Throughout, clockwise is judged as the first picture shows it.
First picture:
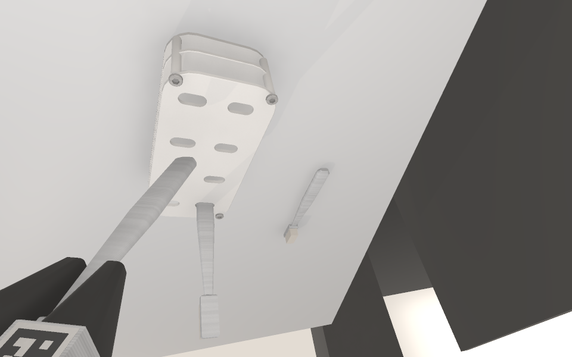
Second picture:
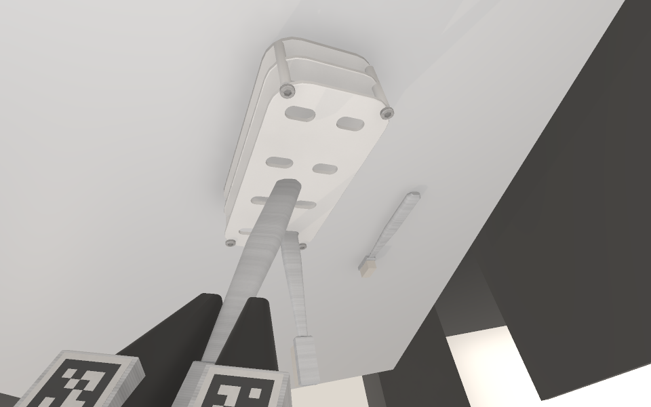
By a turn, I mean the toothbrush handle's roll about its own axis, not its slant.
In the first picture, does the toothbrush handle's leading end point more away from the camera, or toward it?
away
